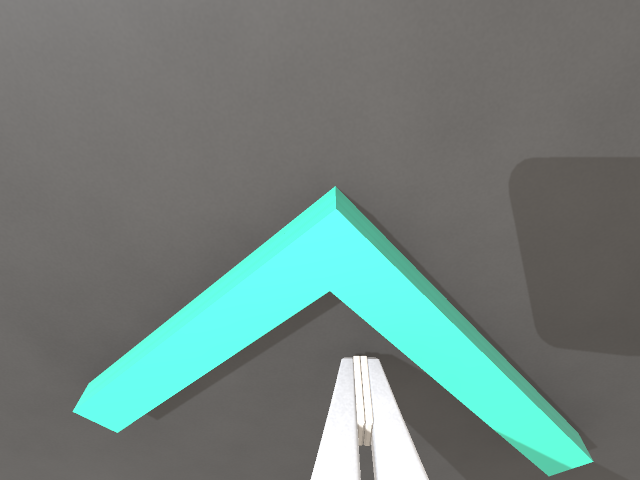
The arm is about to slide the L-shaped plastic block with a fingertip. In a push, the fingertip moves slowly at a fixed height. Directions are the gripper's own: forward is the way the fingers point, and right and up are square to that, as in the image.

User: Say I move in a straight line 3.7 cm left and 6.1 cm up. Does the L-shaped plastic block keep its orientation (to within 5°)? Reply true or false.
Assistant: true

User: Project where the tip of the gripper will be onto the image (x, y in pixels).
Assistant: (211, 193)
